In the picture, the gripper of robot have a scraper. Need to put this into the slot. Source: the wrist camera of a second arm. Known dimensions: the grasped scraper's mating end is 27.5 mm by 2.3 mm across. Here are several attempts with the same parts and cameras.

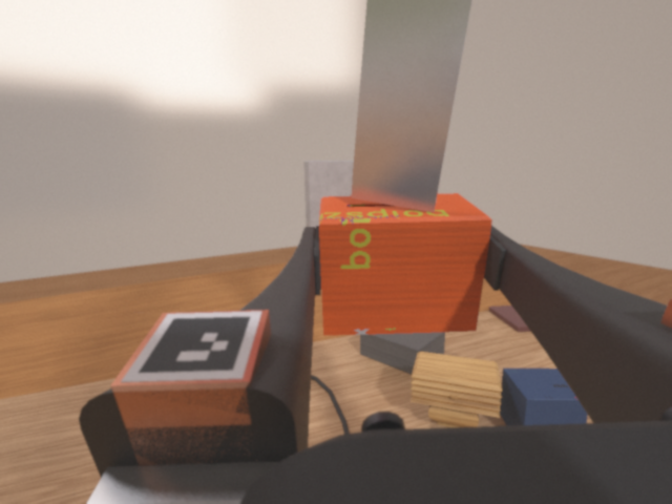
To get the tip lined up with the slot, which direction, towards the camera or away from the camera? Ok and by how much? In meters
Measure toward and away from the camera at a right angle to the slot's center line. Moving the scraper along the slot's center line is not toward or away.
0.0053 m away
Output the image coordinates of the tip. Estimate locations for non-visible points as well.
(391, 204)
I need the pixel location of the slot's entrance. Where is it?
(389, 204)
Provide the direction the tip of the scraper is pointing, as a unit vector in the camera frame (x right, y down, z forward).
[-0.06, 0.91, 0.41]
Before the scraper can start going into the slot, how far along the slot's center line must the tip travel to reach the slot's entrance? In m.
0.0014 m

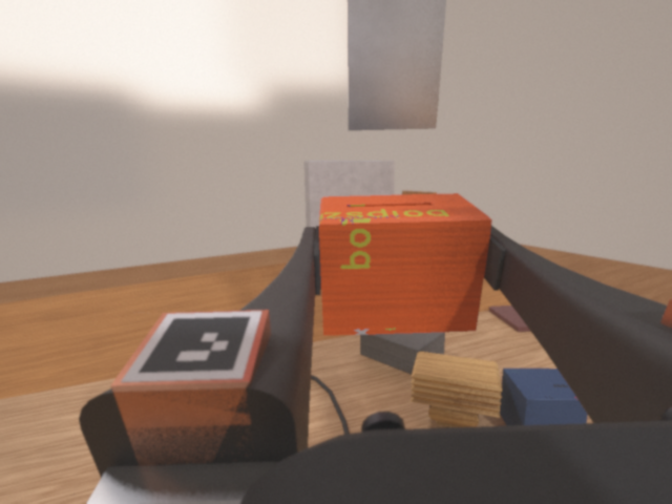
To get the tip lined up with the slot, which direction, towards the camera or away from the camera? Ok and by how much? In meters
0.0000 m
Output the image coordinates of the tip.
(391, 129)
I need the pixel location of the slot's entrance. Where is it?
(389, 204)
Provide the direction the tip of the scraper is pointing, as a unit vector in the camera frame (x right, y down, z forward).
[0.02, 0.92, 0.38]
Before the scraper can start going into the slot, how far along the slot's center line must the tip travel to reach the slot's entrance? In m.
0.0242 m

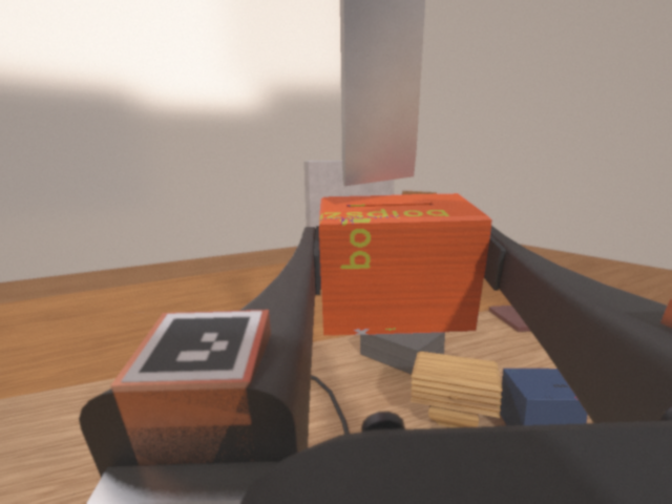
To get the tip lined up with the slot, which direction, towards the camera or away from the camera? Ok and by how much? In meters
0.0005 m towards
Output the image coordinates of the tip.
(380, 181)
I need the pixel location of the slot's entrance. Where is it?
(389, 204)
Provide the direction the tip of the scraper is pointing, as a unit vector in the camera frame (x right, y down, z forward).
[0.02, 0.92, 0.38]
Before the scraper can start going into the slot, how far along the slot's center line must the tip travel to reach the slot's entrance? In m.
0.0078 m

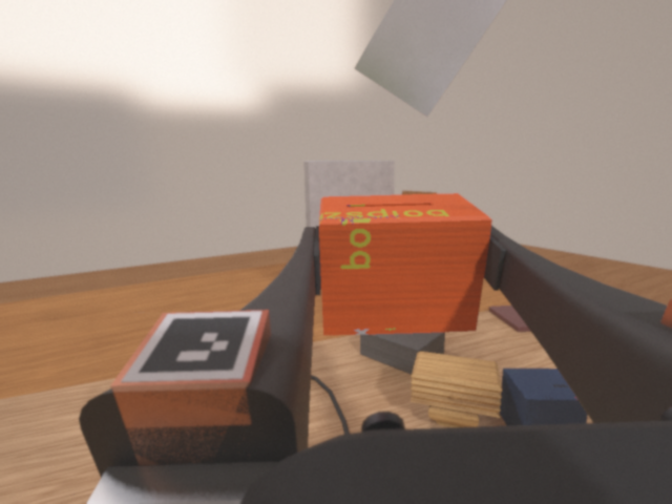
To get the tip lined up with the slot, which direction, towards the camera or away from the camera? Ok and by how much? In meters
0.0022 m towards
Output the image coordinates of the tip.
(390, 92)
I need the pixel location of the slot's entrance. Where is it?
(389, 204)
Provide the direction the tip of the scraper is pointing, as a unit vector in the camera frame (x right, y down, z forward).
[-0.54, 0.79, 0.27]
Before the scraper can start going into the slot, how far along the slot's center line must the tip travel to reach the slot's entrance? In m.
0.0348 m

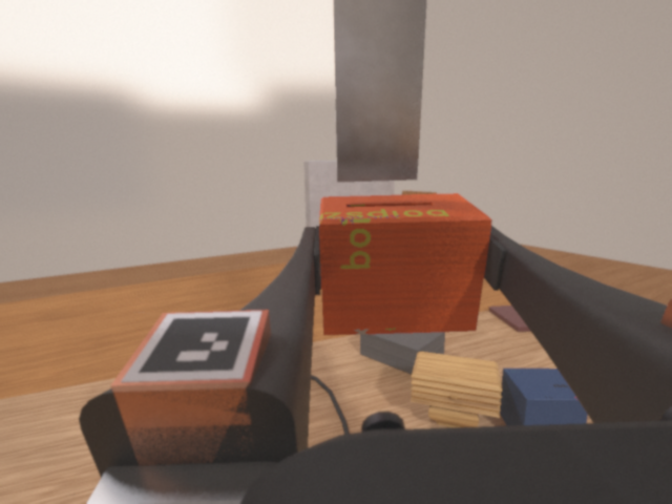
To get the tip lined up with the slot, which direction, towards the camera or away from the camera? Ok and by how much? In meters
0.0045 m towards
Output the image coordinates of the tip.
(377, 180)
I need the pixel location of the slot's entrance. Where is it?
(389, 204)
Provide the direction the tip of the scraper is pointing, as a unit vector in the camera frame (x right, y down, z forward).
[0.02, 0.94, 0.35]
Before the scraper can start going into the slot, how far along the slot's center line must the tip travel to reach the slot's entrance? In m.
0.0070 m

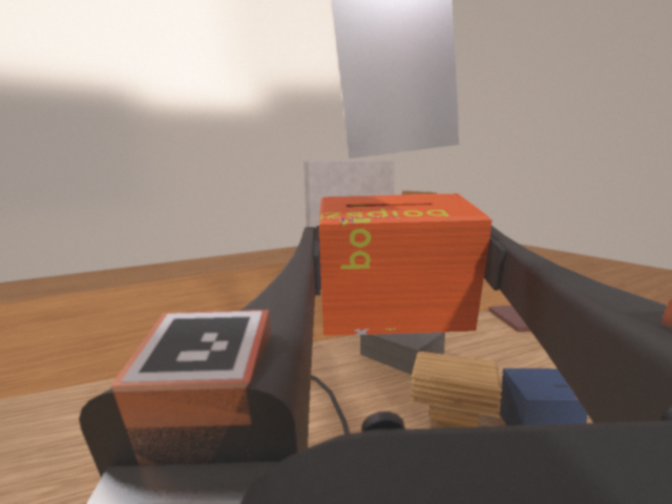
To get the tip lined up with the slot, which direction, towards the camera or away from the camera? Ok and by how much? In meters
0.0284 m away
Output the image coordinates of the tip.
(403, 151)
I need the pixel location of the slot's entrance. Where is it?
(389, 204)
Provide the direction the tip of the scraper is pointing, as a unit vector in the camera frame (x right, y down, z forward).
[0.13, 0.97, 0.21]
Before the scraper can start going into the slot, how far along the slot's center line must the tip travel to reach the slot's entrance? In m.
0.0212 m
